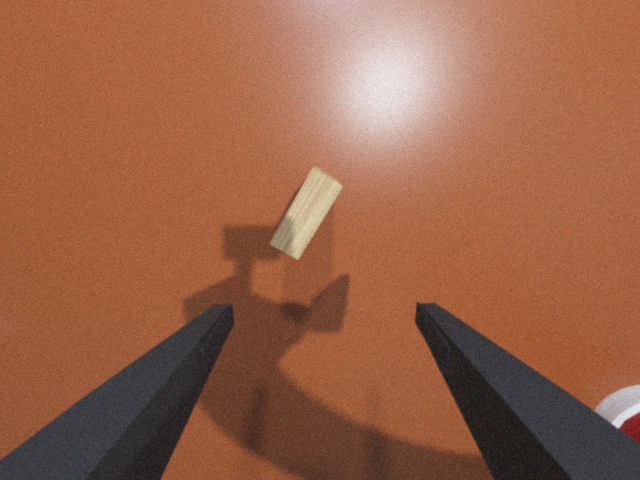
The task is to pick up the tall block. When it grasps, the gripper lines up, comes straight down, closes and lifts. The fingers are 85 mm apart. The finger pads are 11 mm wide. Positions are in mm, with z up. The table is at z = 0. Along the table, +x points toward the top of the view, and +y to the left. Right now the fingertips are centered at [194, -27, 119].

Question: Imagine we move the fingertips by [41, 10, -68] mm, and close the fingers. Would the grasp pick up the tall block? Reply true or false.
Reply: true

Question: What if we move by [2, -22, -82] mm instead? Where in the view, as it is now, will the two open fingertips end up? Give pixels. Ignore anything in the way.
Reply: [296, 254] and [408, 253]

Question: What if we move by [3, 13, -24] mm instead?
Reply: [222, 286] and [377, 284]

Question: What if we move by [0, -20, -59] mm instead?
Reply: [290, 267] and [416, 265]

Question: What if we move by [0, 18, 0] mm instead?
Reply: [196, 313] and [377, 312]

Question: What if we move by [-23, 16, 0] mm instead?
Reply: [205, 355] and [378, 354]

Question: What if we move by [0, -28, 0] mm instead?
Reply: [292, 313] and [475, 312]

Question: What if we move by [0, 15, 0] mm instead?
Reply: [202, 313] and [384, 312]

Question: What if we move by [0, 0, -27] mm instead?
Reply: [248, 287] and [399, 286]
